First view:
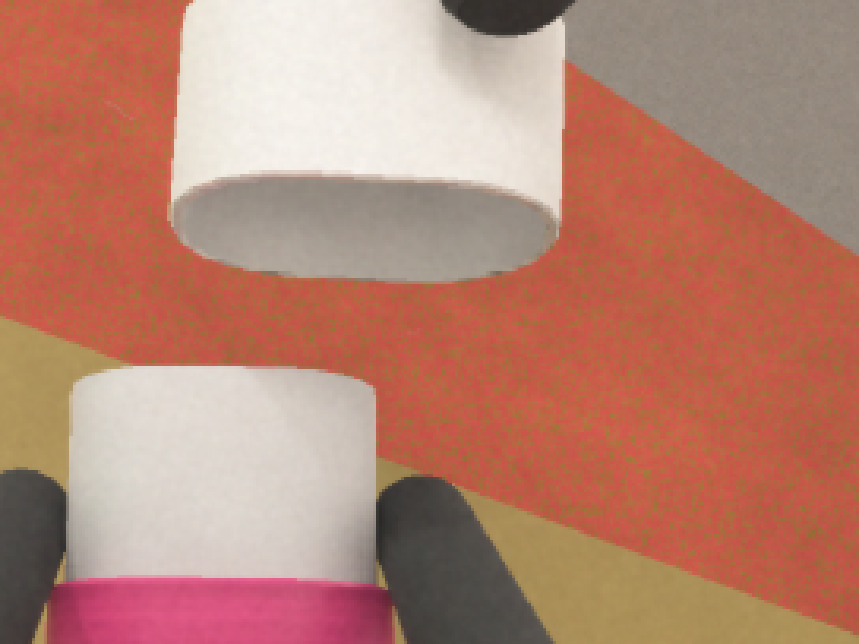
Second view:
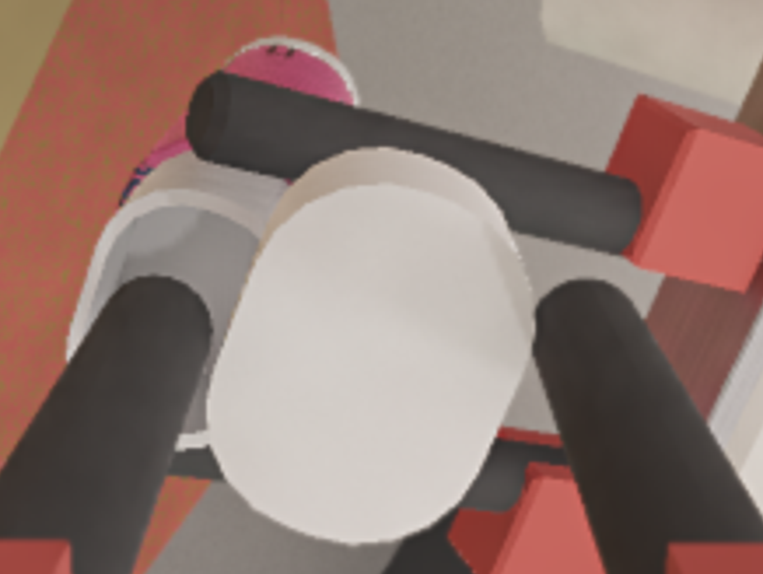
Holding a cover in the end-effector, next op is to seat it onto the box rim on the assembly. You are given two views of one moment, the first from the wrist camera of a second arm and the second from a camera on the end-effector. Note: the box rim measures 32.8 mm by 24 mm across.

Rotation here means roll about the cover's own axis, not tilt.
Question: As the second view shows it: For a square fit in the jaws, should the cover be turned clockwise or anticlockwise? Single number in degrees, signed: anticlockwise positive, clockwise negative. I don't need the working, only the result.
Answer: 22
